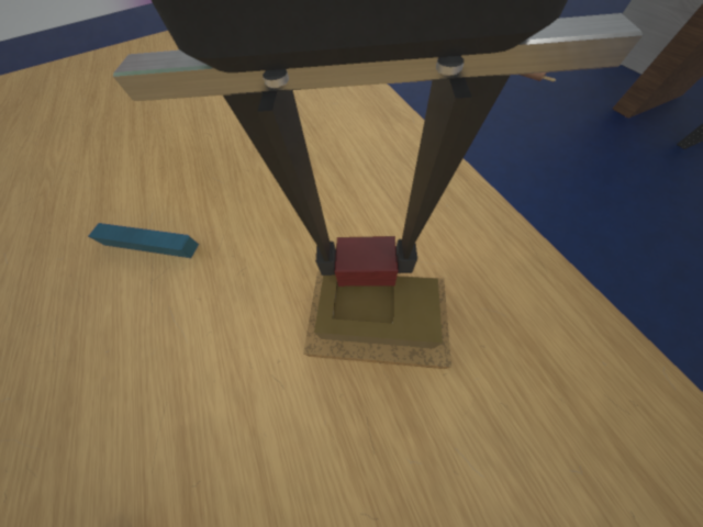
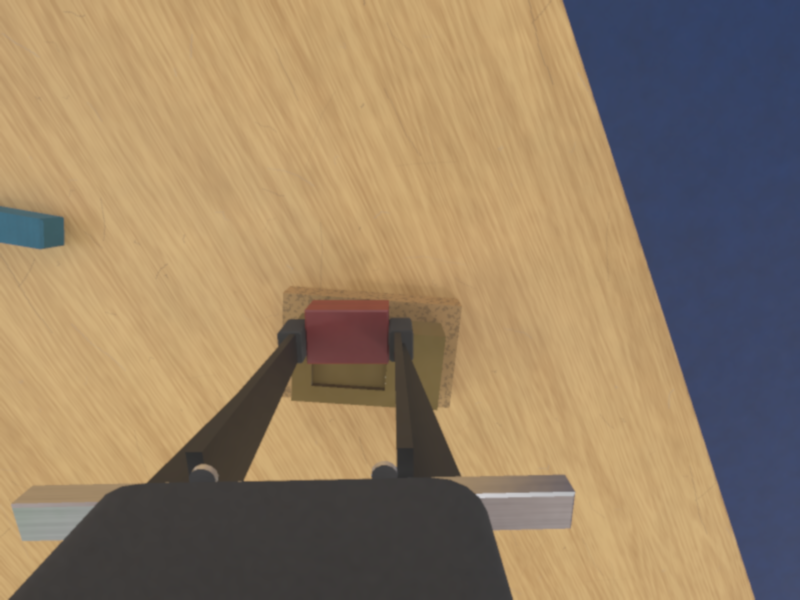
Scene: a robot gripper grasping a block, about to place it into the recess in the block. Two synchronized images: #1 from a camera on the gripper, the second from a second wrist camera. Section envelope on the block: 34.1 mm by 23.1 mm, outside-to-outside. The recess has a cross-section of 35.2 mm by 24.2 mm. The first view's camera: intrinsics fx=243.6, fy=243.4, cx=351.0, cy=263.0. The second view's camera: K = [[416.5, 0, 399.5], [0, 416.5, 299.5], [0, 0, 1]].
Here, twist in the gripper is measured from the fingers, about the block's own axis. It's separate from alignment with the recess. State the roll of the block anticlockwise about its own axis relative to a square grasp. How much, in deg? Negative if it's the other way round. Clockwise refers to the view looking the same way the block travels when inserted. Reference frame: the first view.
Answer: -1

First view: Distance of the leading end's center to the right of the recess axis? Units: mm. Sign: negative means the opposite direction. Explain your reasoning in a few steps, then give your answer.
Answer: Leading end at (366, 269), recess at (363, 300)
Gap along the axis ≈ 0.7 mm
Pushed straight in, it lands at (366, 270)
Its miss has a component of 4.2 px to the right
Scale that way ≈ 1.63 px/mm
Offset = 4.2 / 1.63 = 2.6 mm
Answer: 2.6

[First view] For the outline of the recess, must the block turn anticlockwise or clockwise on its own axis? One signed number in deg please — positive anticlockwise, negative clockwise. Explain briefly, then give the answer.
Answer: Across its leading end, its midline runs from (340, 270) to (392, 269)
Matched to the recess, that would run from (340, 268) to (392, 271)
So it's rolled about 4° anticlockwise
Answer: -4

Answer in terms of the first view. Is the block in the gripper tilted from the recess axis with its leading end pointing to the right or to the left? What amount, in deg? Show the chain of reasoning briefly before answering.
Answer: Leading end at (366, 269)
20 mm back along its center line: (365, 252)
If it were straight, that would be at (365, 254)
The difference has a component of 0.1 px to the right
At about 1.8 px/mm, that's 0.1 / 1.8 = 0.1 mm
Its tail end leans asin(0.1 / 20) = 0° that way
Answer: 0°

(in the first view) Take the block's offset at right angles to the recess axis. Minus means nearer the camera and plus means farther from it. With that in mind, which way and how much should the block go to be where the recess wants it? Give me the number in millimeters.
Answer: -20.2 mm

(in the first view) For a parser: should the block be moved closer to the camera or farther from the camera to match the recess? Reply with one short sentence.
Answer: It should be moved closer to the camera.

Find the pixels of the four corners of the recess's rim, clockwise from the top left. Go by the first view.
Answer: (337, 280), (394, 283), (393, 323), (332, 318)

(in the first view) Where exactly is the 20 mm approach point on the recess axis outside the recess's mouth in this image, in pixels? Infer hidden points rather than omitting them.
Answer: (362, 288)

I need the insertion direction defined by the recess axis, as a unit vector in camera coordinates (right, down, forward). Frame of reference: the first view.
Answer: [0.07, 0.46, 0.89]

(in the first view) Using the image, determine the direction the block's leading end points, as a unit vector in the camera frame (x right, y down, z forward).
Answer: [0.07, 0.49, 0.87]

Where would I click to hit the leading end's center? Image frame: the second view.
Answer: (351, 324)

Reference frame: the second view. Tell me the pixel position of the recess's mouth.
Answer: (349, 365)

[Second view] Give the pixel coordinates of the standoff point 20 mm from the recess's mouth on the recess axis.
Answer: (344, 384)

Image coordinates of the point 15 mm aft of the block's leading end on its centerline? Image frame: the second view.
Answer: (348, 334)

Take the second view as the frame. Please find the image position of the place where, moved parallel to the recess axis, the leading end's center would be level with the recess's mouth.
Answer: (351, 324)
